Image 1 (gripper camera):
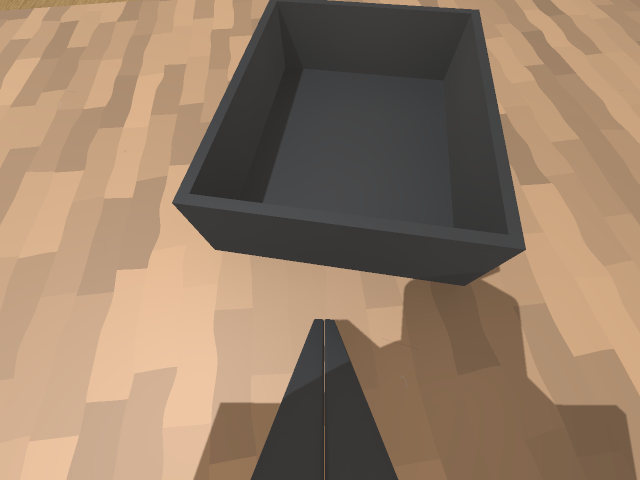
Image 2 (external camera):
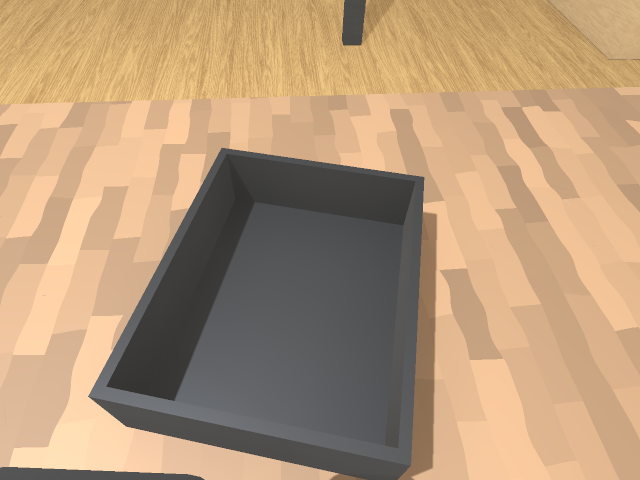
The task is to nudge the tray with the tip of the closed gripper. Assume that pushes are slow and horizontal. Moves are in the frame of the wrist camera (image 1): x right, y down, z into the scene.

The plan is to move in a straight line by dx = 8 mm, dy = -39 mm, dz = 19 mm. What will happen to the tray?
It slides along with almost no turn.

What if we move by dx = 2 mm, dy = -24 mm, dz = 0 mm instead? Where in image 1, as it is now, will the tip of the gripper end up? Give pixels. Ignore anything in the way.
(330, 265)

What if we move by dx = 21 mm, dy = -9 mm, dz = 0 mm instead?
(389, 311)
